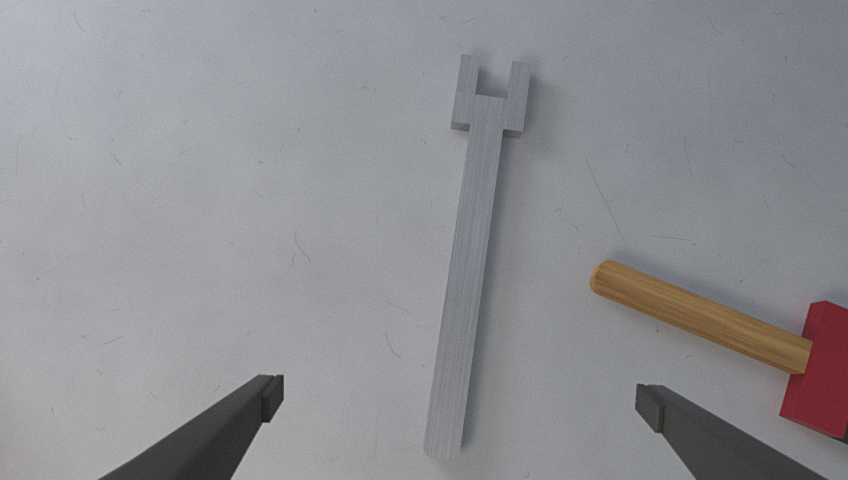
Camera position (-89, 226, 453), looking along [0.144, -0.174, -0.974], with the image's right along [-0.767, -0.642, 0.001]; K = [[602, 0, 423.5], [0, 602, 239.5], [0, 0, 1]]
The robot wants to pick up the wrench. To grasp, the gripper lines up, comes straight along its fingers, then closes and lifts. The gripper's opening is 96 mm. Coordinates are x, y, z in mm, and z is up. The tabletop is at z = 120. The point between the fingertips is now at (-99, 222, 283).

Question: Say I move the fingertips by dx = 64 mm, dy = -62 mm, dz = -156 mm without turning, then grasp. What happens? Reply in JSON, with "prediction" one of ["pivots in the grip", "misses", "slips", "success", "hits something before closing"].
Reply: {"prediction": "success"}

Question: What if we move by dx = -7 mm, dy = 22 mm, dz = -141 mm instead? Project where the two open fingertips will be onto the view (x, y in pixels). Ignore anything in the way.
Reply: (328, 427) and (522, 432)

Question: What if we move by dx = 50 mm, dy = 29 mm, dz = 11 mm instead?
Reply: (58, 348) and (428, 358)
